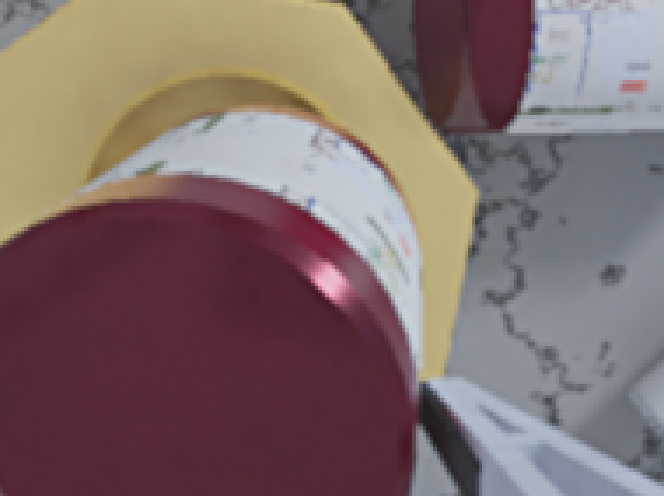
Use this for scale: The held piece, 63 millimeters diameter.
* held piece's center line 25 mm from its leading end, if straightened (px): (273, 295)
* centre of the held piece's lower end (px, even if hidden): (260, 262)
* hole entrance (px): (224, 216)
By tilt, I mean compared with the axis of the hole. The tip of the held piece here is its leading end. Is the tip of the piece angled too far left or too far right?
Too far right
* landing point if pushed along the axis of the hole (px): (242, 215)
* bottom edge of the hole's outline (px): (223, 351)
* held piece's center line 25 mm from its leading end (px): (242, 294)
